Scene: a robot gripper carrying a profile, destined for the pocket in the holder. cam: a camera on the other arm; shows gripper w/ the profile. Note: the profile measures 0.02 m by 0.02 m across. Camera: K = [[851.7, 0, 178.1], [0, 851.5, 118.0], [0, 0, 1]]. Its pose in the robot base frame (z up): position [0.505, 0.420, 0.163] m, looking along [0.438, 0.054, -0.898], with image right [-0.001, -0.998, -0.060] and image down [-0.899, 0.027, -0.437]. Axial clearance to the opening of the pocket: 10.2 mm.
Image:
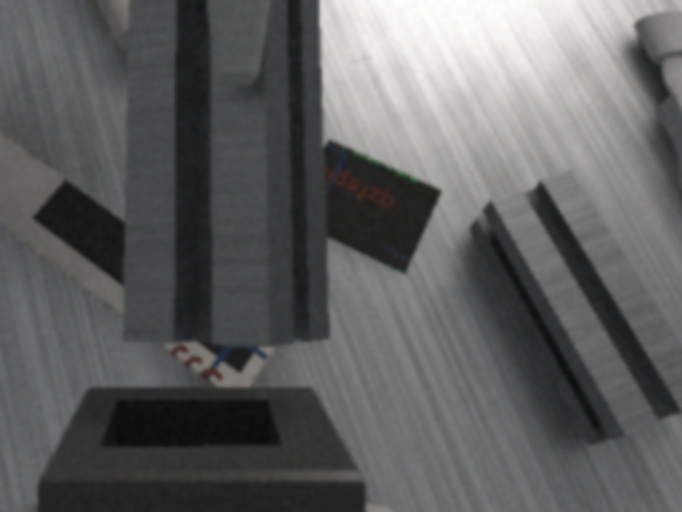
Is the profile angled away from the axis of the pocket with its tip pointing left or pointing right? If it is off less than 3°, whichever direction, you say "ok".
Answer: ok

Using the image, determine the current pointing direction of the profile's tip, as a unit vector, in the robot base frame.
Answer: [-0.97, 0.02, -0.25]

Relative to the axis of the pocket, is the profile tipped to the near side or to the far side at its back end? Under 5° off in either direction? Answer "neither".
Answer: far side

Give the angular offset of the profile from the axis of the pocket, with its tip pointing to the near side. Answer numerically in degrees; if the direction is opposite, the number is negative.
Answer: 8

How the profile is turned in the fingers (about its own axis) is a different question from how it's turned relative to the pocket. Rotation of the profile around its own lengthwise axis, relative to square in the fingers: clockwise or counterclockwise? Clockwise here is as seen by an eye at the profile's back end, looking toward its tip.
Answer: clockwise

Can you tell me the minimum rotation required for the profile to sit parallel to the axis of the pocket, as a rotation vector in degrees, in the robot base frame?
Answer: [0, -8, 0]

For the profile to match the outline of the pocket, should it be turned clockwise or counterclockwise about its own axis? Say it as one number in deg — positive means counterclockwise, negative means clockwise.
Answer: 28

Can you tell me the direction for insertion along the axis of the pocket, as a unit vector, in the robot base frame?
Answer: [-0.93, 0.01, -0.37]

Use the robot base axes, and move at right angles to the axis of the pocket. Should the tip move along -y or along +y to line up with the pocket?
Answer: +y
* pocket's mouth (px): (191, 420)
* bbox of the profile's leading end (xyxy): [122, 335, 329, 346]
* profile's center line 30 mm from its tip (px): (228, 114)
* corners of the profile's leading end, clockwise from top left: (122, 341), (198, 335), (329, 339), (269, 346)
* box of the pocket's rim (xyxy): [99, 398, 282, 446]
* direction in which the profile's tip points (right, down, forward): [0.00, 0.98, -0.20]
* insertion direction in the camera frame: [0.01, 1.00, -0.07]
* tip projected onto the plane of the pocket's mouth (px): (230, 420)
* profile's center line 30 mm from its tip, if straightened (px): (226, 109)
